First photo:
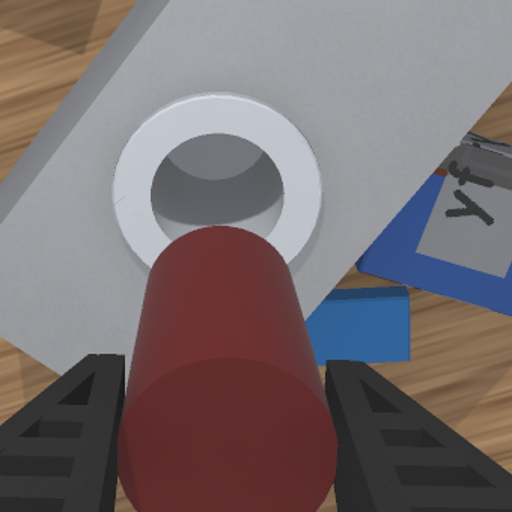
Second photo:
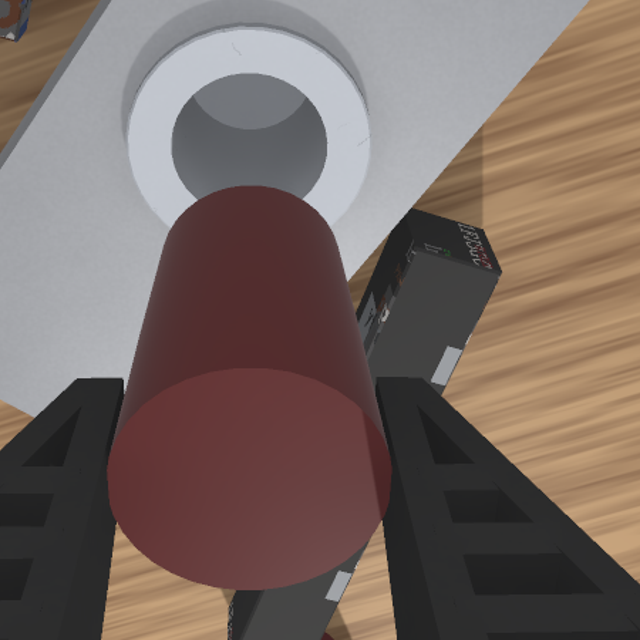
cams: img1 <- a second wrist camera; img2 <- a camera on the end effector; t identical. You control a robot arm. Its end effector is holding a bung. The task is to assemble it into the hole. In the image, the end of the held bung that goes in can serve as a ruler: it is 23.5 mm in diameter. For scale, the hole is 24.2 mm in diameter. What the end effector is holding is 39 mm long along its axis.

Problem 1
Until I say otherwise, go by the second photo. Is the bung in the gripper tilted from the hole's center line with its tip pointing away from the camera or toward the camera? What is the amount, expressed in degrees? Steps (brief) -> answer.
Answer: Tip at [251, 266]
30 mm back along its center line: [250, 420]
If it were straight, that would be at [250, 419]
The difference has a component of 1.2 px away from the camera
At about 8.51 px/mm, that's 1.2 / 8.51 = 0.1 mm
Its rear end leans asin(0.1 / 30) = 0° that way
Answer: 0°
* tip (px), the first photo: [219, 294]
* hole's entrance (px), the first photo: [217, 196]
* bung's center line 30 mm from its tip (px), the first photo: [225, 410]
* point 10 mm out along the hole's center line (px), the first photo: [218, 218]
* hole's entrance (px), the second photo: [249, 148]
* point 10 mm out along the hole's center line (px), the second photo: [249, 174]
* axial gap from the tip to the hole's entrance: 37.7 mm
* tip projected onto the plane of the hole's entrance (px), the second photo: [251, 148]
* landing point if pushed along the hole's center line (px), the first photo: [215, 196]

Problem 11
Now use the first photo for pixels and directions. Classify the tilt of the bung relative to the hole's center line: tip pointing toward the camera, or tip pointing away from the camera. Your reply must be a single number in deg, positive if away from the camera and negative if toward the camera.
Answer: 0
